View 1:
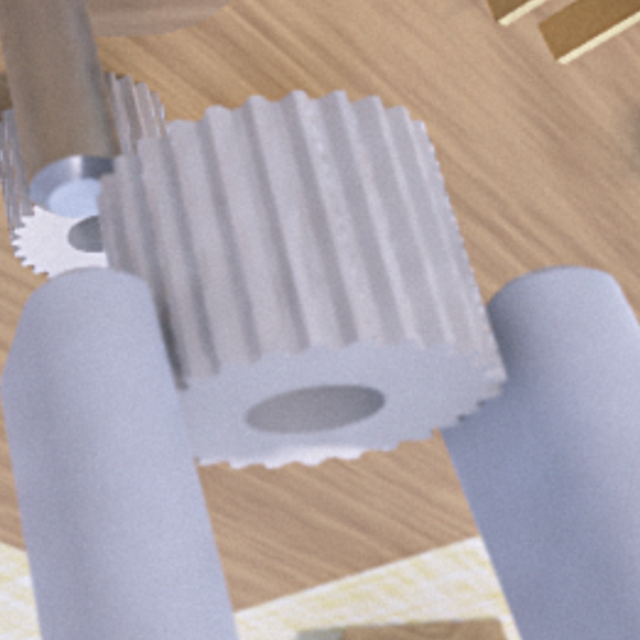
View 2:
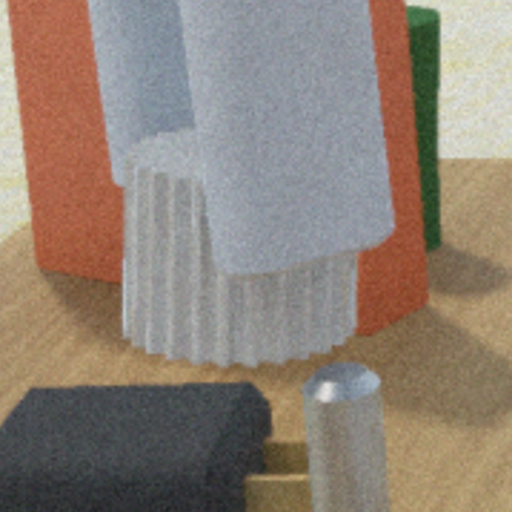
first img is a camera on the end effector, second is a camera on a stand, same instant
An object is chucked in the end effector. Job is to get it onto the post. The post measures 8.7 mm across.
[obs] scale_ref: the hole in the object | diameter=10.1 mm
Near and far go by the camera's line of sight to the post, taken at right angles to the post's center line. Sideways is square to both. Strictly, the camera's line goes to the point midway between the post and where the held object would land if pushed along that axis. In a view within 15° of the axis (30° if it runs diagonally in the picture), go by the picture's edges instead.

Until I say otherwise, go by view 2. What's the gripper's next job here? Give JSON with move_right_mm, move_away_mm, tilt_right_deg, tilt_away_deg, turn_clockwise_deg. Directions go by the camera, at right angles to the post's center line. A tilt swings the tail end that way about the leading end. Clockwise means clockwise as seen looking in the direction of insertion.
{"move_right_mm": 10.6, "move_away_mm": -9.7, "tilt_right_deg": -6, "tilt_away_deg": -2, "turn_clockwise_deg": 0}
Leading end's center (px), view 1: x=257, y=178
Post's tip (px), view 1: x=81, y=199
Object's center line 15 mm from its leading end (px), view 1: x=298, y=344
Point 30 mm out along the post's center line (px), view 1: x=150, y=518
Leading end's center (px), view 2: x=239, y=326
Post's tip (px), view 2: x=339, y=372
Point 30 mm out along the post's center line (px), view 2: x=317, y=113
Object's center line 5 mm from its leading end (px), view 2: x=240, y=284
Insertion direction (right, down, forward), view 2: [0.06, 0.98, 0.20]
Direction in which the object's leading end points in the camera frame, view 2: [-0.05, 0.99, 0.14]
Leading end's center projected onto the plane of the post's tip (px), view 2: x=242, y=351
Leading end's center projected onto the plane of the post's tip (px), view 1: x=249, y=150
